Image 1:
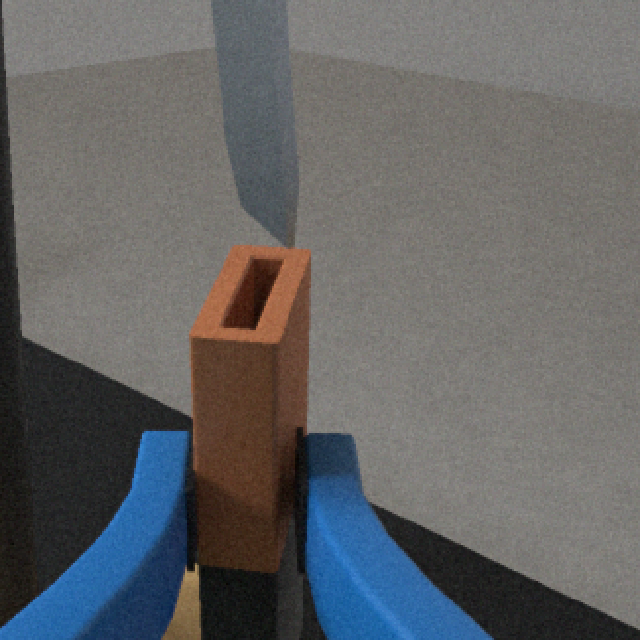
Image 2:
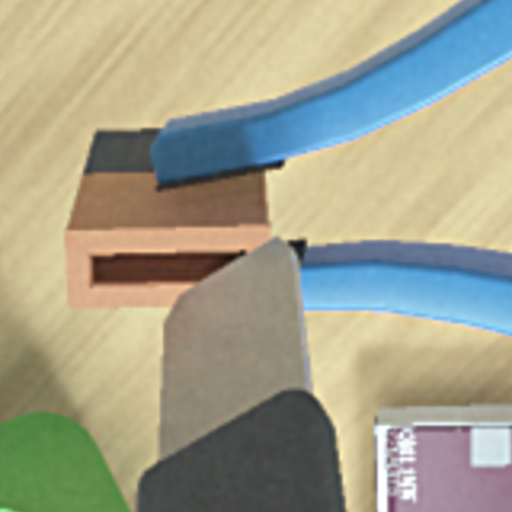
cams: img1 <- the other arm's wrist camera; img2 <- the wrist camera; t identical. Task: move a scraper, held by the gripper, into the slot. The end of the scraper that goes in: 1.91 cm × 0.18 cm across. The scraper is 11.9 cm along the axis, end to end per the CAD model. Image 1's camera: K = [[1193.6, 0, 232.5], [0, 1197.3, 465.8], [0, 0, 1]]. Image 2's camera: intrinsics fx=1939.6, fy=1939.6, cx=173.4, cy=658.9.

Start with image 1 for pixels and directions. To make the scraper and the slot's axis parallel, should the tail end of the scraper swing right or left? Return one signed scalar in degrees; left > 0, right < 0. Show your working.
Tip at (266, 226)
20 mm back along its center line: (250, 51)
If it were straight, that would be at (267, 51)
The difference has a component of 16.6 px left
At about 9.25 px/mm, that's 16.6 / 9.25 = 1.8 mm
Its tail end leans asin(1.8 / 20) = 5° that way, so its tip points right
Answer: -5

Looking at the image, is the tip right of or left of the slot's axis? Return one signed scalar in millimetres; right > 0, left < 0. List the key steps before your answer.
Tip at (266, 226), slot at (254, 289)
Gap along the axis ≈ 12.2 mm
Pushed straight in, it lands at (266, 320)
Its miss has a component of 12.2 px right
Scale that way ≈ 7.94 px/mm
Offset = 12.2 / 7.94 = 1.5 mm
Answer: +1.5

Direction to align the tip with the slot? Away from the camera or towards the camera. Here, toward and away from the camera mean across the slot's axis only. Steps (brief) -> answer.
Image 1: tip at (266, 226), slot at (254, 289)
Image 2: tip at (229, 268), slot at (168, 267)
Let g be the gap along the axis, d the offset away from image 1's camera, and s the offset to the right in image 1
s ≈ 1.5 mm
In image 1 it looks 7.3 mm out along the axis: 0.91 g + 0.42 d = 7.3
In image 2 it looks 8.1 mm across the axis (right is positive): -0.95 d - 0.3 s = 8.1
Solving: g = 12.2 mm, d = -9.0 mm
Answer: Away

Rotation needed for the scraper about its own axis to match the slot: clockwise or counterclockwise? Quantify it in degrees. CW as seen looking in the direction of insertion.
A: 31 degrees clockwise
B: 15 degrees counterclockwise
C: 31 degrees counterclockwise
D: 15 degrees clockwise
A

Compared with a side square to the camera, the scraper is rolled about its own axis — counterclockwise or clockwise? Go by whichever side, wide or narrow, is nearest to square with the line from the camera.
Counterclockwise
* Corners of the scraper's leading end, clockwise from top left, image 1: (241, 207), (248, 206), (294, 247), (287, 249)
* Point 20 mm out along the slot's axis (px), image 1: (253, 136)
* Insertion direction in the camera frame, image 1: [0.01, 0.84, 0.55]
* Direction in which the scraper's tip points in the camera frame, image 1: [0.10, 0.84, 0.54]
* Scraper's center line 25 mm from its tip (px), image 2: (231, 341)
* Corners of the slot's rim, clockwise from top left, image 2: (90, 254), (245, 250), (246, 280), (91, 284)
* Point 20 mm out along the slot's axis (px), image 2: (164, 309)
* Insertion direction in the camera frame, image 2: [0.02, -0.45, 0.89]
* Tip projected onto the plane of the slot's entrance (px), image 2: (229, 244)

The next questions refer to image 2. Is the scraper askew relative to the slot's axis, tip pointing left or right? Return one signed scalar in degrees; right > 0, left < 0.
-1
